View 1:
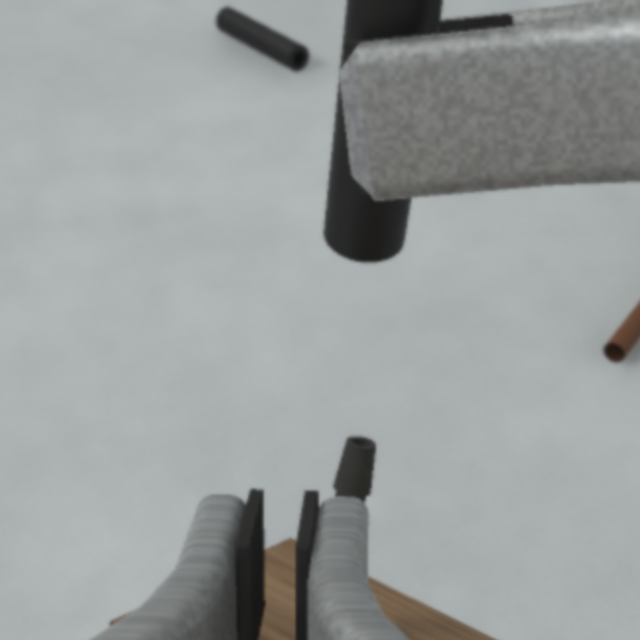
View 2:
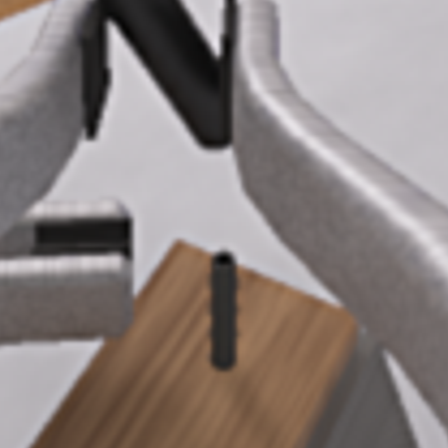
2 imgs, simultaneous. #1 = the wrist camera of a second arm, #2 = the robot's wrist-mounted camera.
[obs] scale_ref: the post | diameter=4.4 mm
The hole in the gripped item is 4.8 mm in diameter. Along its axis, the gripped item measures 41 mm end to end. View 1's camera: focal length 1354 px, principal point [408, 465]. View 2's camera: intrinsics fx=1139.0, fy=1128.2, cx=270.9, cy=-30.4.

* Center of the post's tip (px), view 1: [361, 442]
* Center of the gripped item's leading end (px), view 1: [363, 237]
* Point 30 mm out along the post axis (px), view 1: [414, 177]
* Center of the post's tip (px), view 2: [223, 259]
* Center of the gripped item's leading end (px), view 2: [225, 127]
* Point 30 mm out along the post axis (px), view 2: [223, 109]
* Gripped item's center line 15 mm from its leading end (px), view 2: [173, 50]
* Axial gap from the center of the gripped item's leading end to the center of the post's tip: 23 mm
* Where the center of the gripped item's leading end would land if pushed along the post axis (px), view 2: [225, 237]
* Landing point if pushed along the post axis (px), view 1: [326, 433]
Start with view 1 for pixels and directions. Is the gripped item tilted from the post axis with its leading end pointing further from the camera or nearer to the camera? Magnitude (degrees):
25° further
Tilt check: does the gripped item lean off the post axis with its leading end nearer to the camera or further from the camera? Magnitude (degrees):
25° further
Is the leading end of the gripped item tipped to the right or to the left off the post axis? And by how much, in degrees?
2° right
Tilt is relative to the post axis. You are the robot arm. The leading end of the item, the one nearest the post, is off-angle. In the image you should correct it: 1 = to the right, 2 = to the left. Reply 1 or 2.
2
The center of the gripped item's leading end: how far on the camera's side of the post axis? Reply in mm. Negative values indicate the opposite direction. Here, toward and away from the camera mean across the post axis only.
0
